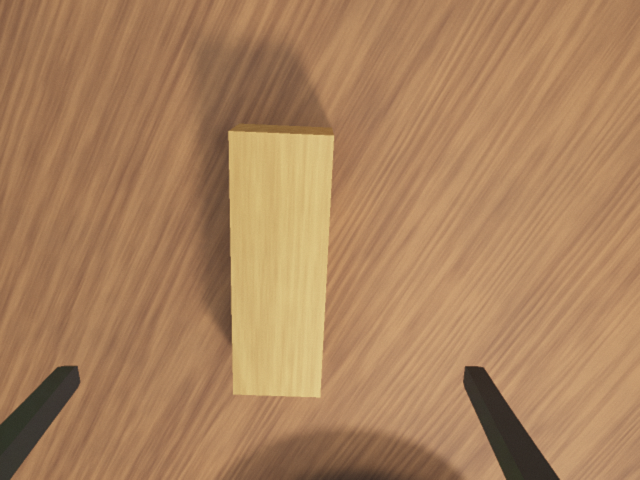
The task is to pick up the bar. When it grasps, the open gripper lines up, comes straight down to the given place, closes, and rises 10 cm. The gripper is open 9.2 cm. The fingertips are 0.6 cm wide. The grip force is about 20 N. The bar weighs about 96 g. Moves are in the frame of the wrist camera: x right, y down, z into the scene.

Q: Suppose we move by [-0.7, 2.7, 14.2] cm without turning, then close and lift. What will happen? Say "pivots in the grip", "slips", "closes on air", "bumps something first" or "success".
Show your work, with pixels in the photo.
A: Open fingertips: [197, 352] and [371, 352]
Their height above the table: 0.7 cm
Way in: clear.
The fingers overlap it by 2.2 cm from their tips.
Width at the pads: 4.2 cm
Once gripped, the pads press on it head-on.
Weight: about 96 g
Center of mass: [281, 264], 5.3 cm horizontally from the middle of where it's gripped
The pads can hold that.
Answer: success

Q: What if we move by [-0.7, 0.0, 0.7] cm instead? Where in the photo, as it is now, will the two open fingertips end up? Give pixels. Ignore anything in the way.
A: [64, 366] and [426, 366]

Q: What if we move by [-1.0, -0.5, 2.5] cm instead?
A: [87, 331] and [404, 332]

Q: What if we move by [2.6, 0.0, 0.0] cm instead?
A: [189, 375] and [573, 375]
